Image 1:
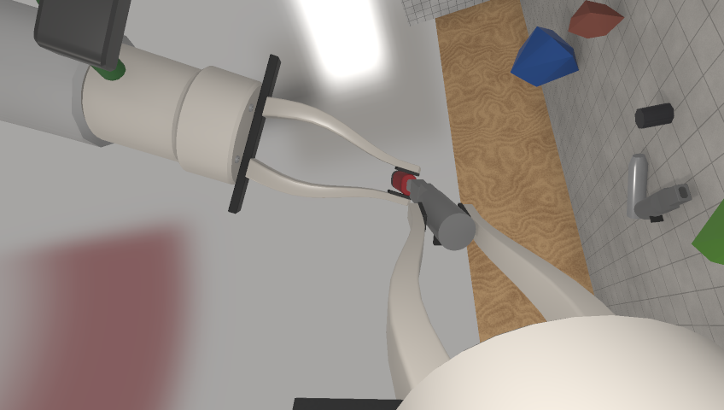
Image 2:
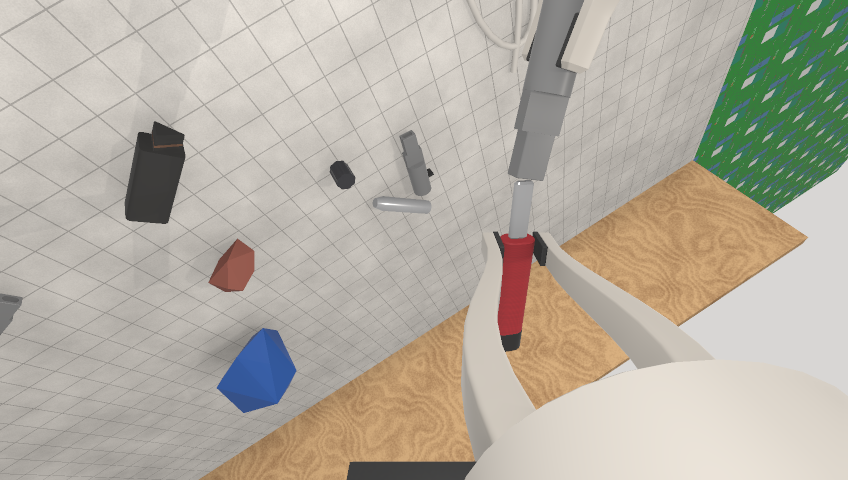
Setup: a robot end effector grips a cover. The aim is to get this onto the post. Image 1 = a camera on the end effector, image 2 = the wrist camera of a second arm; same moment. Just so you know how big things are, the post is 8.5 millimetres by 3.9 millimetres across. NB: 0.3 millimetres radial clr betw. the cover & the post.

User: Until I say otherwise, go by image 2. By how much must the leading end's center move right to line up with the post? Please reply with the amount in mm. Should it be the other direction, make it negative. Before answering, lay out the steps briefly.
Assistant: Leading end at [525, 177], post at [524, 181]
Gap along the axis ≈ 1.5 mm
Pushed straight on, it lands at [524, 181]
Its miss has a component of 0.3 px right
Scale that way ≈ 2.47 px/mm
Offset = 0.3 / 2.47 = 0.1 mm
So: -0.1
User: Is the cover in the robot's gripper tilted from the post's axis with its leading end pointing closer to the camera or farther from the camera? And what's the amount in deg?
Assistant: closer, 9°
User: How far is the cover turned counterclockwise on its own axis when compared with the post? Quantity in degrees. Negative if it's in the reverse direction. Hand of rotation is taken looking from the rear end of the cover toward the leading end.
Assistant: 4
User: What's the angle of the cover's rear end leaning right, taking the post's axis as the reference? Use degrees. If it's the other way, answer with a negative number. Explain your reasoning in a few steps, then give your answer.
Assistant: Leading end at [525, 177]
50 mm back along its center line: [558, 45]
If it were straight, that would be at [542, 43]
The difference has a component of 16.7 px right
At about 2.83 px/mm, that's 16.7 / 2.83 = 5.9 mm
Its rear end leans asin(5.9 / 50) = 7° that way, so its leading end points left
So: 7
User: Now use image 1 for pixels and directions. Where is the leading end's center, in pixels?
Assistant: [416, 188]
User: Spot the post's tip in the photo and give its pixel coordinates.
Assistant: [416, 188]
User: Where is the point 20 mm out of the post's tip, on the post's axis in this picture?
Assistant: [422, 191]
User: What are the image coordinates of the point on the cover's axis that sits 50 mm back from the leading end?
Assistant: [441, 215]
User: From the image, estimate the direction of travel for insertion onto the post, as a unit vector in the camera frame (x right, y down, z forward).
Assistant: [-0.04, -0.14, 0.99]
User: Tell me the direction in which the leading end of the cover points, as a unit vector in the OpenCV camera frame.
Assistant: [-0.11, -0.32, 0.94]
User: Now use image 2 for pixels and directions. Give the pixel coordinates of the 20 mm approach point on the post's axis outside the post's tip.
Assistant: [530, 132]
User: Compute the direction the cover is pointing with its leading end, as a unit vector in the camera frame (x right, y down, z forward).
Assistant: [-0.16, 0.93, 0.33]
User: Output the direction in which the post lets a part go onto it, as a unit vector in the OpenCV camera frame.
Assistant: [-0.01, 0.90, 0.45]
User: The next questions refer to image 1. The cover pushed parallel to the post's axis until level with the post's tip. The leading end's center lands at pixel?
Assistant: [416, 188]
